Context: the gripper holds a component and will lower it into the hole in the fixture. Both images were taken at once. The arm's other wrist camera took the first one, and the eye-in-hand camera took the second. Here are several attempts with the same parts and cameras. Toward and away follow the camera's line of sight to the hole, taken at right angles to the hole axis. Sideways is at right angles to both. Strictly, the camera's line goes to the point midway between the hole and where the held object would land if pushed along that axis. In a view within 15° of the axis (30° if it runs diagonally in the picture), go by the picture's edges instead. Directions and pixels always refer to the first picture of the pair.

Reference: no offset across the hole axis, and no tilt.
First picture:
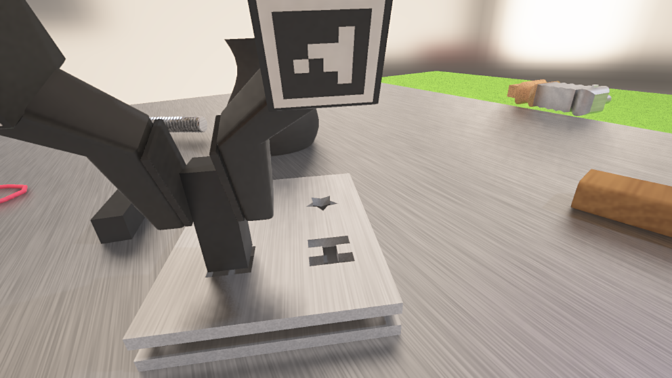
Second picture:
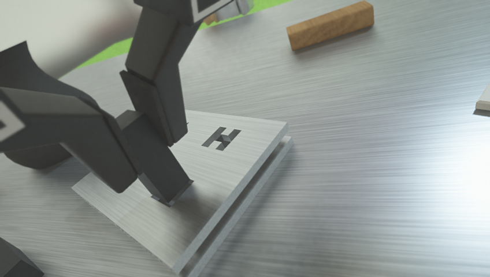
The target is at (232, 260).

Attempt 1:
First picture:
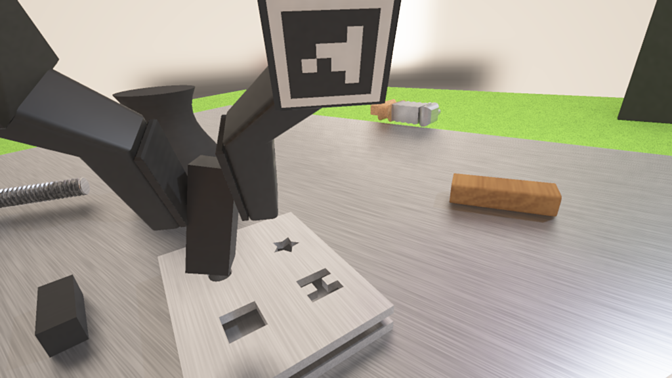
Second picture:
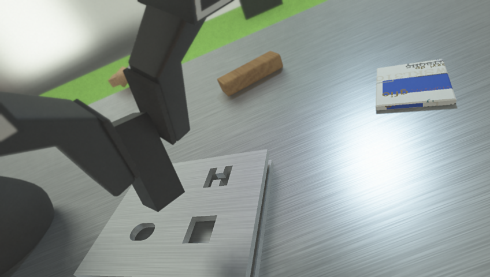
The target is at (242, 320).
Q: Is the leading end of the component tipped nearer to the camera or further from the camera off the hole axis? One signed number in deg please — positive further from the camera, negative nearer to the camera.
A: -2

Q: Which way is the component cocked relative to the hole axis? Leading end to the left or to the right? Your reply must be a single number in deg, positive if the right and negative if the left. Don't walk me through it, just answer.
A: -15

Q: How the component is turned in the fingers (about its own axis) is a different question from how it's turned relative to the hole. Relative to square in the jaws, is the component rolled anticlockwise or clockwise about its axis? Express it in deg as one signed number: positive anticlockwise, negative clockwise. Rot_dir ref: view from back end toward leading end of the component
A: 1

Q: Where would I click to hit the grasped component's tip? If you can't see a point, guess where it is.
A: (211, 263)

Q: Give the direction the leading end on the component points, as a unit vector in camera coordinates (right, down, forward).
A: [-0.16, 0.94, 0.29]

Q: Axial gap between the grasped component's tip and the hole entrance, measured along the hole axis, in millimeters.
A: 24.2 mm

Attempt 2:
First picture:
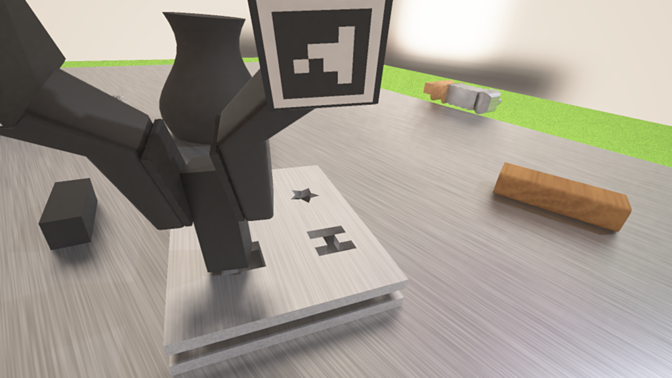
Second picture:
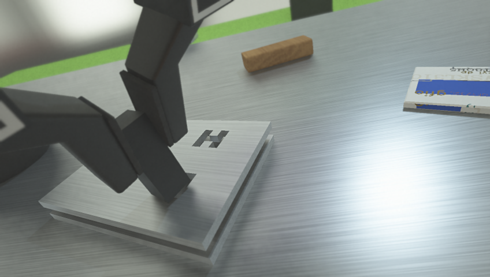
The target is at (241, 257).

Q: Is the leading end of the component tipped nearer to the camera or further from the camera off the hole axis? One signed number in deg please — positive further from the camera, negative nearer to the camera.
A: -5

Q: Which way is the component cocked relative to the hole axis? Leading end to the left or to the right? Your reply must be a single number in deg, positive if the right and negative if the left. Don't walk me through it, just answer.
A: 6

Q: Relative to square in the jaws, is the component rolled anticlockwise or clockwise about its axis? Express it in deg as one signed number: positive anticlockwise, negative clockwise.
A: 0

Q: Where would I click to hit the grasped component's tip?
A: (231, 257)

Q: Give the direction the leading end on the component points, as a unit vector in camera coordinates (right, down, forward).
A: [0.04, 0.89, 0.44]

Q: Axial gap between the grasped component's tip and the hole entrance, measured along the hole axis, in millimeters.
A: 1.1 mm

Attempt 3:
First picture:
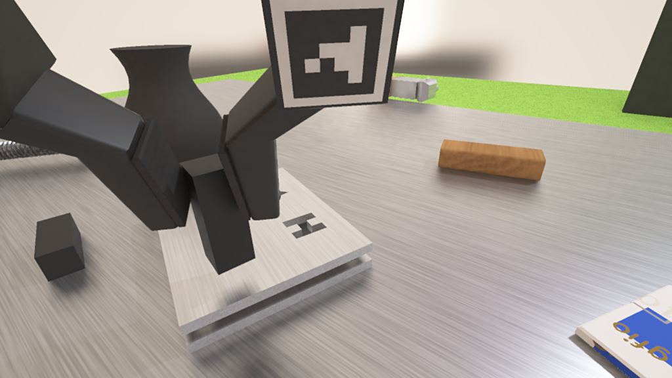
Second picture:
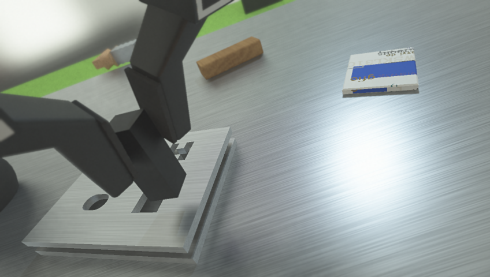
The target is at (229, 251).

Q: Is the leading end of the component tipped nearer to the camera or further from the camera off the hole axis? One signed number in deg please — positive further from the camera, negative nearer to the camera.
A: 0

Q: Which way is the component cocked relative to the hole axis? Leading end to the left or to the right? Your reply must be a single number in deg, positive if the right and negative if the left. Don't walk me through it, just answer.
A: 0

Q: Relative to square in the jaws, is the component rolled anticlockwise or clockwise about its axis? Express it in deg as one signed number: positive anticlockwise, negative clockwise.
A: 31

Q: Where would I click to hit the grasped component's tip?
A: (230, 256)

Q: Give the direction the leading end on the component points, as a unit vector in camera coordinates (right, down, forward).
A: [0.02, 0.88, 0.47]

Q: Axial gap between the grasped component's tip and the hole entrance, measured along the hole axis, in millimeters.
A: 8.7 mm

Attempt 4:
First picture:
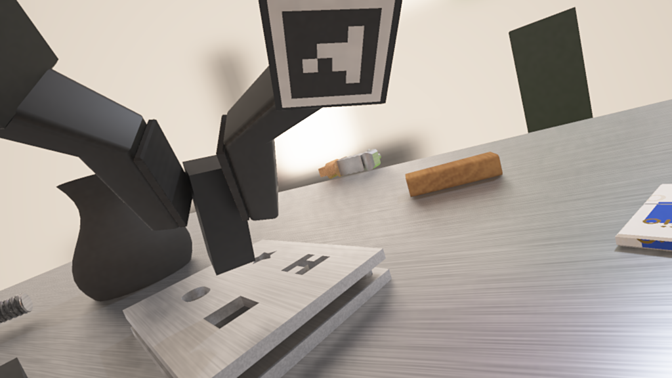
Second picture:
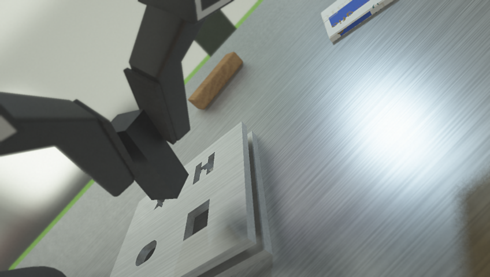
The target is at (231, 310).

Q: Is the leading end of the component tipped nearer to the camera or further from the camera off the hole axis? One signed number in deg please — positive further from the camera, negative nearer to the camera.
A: 21

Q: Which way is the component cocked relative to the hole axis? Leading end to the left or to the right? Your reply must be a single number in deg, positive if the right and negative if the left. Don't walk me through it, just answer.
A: -5

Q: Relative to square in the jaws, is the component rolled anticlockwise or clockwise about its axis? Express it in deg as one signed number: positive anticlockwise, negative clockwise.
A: 25

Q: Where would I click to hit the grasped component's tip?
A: (231, 257)

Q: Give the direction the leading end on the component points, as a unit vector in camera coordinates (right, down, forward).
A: [0.04, 0.89, 0.44]

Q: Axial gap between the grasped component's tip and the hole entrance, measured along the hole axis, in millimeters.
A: 13.7 mm
